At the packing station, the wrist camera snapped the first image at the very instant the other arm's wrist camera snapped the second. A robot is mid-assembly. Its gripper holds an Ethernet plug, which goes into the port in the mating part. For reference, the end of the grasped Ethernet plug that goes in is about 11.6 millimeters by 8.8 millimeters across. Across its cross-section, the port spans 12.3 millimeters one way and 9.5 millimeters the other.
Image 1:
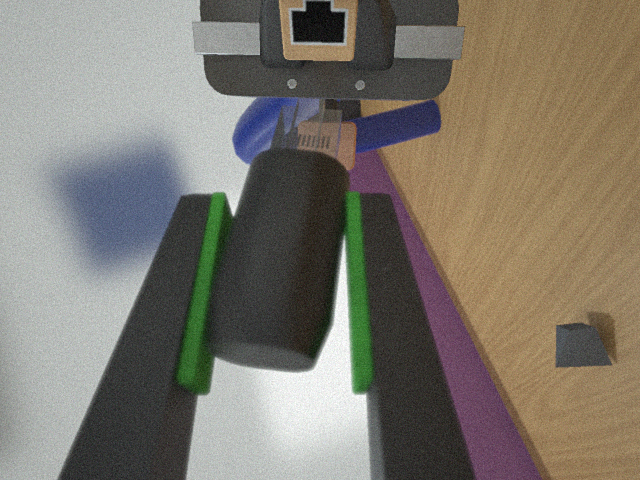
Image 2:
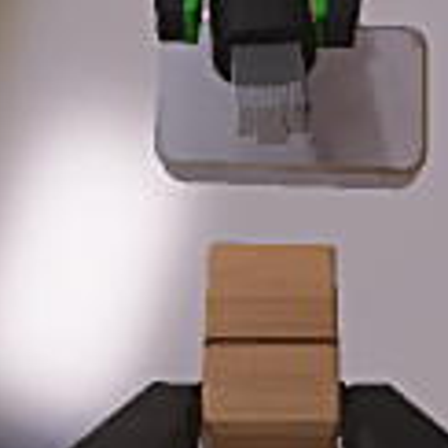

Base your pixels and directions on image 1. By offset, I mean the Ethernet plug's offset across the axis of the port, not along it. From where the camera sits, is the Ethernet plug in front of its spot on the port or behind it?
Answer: behind
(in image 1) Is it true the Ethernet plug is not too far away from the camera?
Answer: No
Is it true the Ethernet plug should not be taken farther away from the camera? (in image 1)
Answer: Yes
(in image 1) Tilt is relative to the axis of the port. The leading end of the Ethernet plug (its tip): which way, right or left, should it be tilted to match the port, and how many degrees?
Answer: Left, 5°
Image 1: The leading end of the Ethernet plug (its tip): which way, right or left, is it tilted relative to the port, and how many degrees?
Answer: Right, 5°
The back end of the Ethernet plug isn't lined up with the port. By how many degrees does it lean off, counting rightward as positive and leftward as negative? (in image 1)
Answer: -5°
